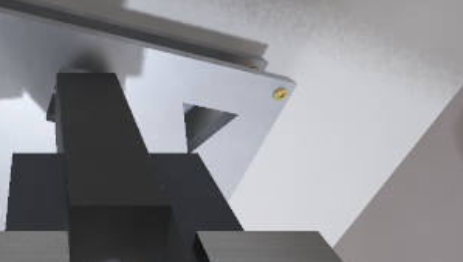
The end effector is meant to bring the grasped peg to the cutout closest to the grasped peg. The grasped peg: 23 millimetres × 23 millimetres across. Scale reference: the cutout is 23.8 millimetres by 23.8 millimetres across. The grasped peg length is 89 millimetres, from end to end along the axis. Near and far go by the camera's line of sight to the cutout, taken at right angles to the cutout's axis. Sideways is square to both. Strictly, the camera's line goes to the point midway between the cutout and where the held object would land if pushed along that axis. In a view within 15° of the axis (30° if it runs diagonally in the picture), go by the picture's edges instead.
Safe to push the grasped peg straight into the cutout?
No. Swing the grasped peg's back end 4.0 degrees right and 5.6 degrees to the far side, pivoting on its leading end. Turn it 14.7 degrees clockwise, as seen from its back end. Shift the grasped peg 1.0 mm left. Then guide it straight in.
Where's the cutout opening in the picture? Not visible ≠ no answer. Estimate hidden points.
[81, 99]
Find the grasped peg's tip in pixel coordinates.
[84, 101]
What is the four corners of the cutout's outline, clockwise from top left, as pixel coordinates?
[61, 64], [119, 77], [99, 131], [44, 120]
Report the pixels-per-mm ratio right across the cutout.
2.6
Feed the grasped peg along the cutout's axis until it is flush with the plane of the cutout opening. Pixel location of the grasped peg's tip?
[83, 98]
